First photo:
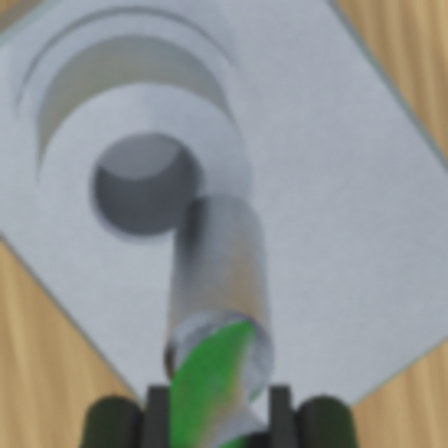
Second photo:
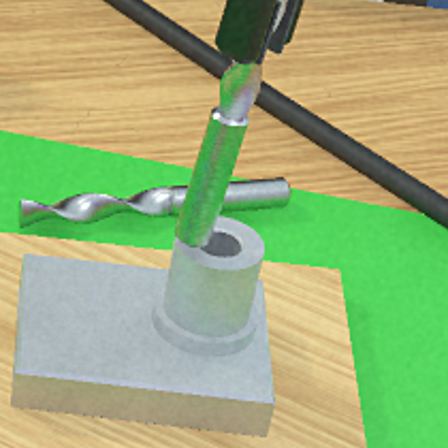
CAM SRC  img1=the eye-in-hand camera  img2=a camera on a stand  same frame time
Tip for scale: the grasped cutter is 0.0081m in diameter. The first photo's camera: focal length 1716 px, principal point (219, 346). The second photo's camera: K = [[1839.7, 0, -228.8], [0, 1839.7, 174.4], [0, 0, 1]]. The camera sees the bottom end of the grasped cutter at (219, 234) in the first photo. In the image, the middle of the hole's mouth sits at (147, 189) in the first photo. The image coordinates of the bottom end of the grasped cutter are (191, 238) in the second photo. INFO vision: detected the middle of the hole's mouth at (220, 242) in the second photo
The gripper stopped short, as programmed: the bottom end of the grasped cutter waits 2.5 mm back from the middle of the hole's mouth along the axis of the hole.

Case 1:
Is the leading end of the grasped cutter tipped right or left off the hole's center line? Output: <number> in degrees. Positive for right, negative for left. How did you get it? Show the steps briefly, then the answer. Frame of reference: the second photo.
Leading end at (191, 238)
30 mm back along its center line: (227, 124)
If it were straight, that would be at (213, 126)
The difference has a component of 13.1 px right
At about 4.87 px/mm, that's 13.1 / 4.87 = 2.7 mm
Its tail end leans asin(2.7 / 30) = 5° that way, so its leading end points left
=> -5

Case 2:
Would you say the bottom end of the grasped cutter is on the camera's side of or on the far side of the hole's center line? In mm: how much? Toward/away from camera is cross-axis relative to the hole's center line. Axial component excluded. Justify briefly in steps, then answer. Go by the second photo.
The second photo: leading end at (191, 238), hole at (220, 242)
The first photo: leading end at (219, 234), hole at (147, 189)
Let g be the gap along the axis, d the offset away from the second photo's camera, and s the offset to the right in the second photo
s ≈ -6.1 mm
In the second photo it looks -0.4 mm out along the axis: 0.8 g + 0.6 d + 0.01 s = -0.4
In the first photo it looks 5.5 mm across the axis (right is positive): -0.96 d - 0.28 s = 5.5
Solving: g = 2.5 mm, d = -4.0 mm
=> 4.0 mm to the camera's side

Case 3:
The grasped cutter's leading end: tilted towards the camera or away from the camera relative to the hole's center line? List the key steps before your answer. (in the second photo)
If it were straight, the grasped cutter would be seen about 53° from end-on
It's seen about 58° from end-on
Its tail end leans 58 - 53 = 5° away from the camera, so its leading end points towards the camera
=> towards
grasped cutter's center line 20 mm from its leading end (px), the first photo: (219, 306)
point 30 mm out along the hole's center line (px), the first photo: (173, 312)
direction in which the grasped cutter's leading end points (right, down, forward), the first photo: [0.00, -0.35, 0.94]
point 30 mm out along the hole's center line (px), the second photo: (243, 131)
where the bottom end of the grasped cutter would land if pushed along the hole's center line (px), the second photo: (189, 247)
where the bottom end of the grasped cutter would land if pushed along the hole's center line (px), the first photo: (216, 225)

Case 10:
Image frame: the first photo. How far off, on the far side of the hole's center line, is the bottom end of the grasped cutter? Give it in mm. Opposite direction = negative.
5.1
